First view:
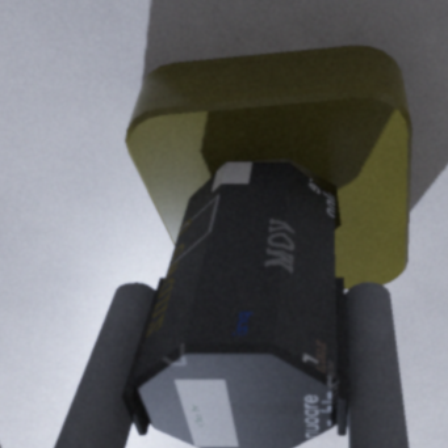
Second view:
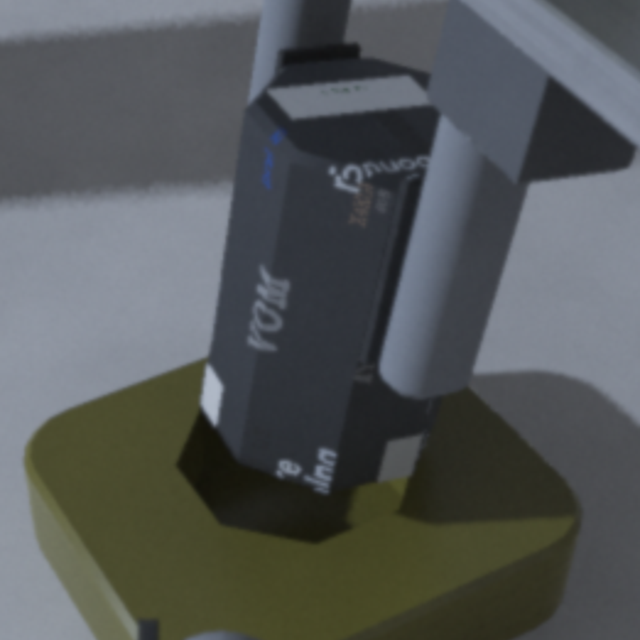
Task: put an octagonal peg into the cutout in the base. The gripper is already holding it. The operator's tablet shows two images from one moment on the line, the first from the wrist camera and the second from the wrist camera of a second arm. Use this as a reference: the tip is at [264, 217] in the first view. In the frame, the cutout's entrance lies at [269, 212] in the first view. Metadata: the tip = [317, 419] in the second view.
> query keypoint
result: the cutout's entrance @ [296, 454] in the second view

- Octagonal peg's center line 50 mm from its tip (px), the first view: [241, 394]
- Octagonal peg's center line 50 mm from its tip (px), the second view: [379, 135]
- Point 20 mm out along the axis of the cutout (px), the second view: [299, 360]
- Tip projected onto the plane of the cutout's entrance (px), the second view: [316, 444]
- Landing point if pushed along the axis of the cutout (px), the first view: [265, 201]
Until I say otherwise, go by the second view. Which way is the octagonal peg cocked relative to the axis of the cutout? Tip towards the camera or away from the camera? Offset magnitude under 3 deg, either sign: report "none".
Towards
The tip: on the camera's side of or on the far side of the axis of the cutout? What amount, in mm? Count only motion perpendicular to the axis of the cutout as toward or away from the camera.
Far side, 3 mm
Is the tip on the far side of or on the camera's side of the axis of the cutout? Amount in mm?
Far side, 3 mm
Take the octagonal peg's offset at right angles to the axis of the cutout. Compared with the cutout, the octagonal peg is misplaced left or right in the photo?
Right
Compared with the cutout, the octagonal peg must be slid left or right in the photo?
Left
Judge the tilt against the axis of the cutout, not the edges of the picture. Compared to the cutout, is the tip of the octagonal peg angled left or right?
Left.
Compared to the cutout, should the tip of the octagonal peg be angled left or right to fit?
Right.
